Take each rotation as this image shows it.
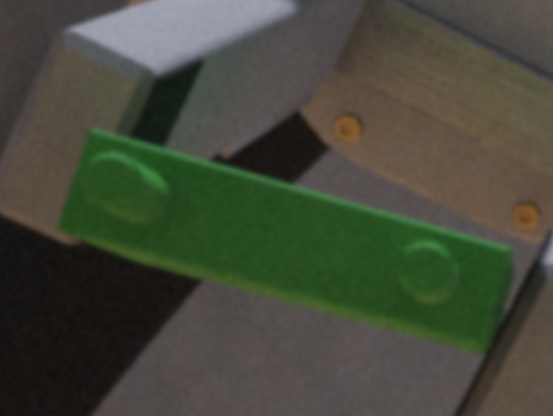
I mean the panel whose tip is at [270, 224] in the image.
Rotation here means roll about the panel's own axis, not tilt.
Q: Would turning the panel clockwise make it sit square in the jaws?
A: yes
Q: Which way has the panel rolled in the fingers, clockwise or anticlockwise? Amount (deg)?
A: anticlockwise, 10.0°
